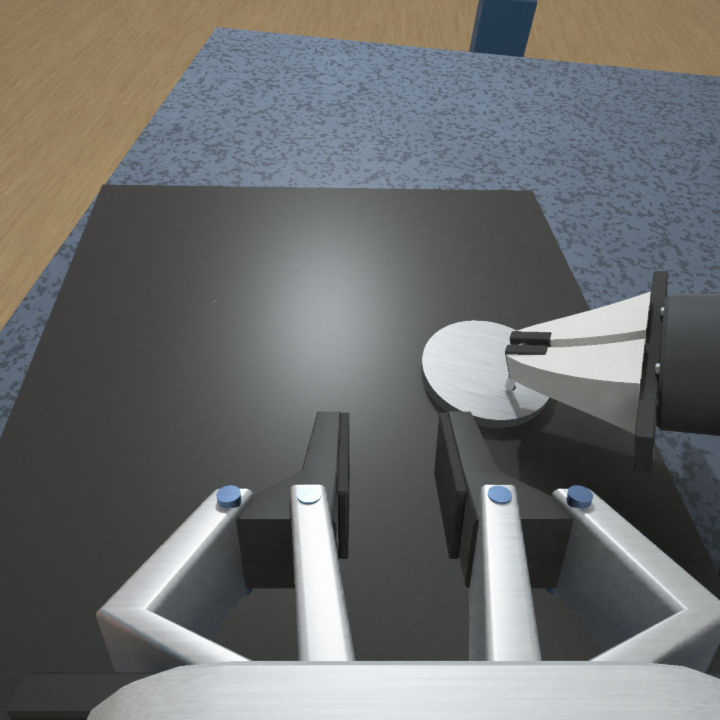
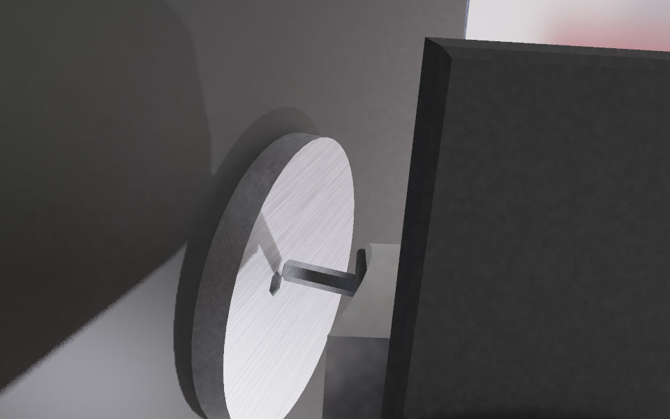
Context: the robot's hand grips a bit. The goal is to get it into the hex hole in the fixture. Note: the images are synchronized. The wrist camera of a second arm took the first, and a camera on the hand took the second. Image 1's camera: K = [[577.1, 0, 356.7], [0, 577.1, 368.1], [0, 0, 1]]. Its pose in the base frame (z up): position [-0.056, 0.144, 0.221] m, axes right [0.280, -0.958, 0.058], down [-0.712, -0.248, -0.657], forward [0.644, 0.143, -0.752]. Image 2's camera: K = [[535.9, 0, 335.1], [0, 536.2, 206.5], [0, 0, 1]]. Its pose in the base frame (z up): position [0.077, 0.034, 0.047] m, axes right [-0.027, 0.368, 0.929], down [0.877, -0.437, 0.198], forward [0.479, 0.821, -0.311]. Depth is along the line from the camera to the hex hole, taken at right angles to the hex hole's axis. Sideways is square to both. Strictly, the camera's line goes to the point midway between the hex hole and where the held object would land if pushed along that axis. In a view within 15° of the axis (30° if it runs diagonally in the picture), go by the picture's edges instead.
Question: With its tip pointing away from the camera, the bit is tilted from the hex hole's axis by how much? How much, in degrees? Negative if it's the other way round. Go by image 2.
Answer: -1
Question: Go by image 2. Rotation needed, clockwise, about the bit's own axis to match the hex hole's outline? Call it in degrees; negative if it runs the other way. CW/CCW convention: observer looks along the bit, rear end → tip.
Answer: -6
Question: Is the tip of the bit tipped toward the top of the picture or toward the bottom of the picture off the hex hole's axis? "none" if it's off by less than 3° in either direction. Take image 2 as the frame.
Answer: none
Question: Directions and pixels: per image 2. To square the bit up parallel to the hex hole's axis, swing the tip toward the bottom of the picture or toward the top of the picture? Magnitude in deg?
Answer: Up, 1°
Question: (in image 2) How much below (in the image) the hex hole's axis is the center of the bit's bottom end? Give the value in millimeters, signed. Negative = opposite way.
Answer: -3
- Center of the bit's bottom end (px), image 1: (508, 387)
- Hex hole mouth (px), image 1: (511, 386)
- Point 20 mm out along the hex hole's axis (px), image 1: (522, 359)
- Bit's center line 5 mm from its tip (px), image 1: (511, 381)
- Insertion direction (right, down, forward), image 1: [-0.06, 0.66, 0.75]
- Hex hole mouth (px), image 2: (275, 282)
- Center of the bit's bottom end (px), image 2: (285, 269)
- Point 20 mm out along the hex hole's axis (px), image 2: (372, 309)
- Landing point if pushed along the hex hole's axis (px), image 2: (279, 267)
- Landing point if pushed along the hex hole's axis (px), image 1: (507, 389)
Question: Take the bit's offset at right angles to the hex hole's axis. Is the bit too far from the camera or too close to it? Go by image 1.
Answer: Too close to the camera, by 3 mm.
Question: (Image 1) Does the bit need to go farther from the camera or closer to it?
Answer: Farther from the camera, by 3 mm.
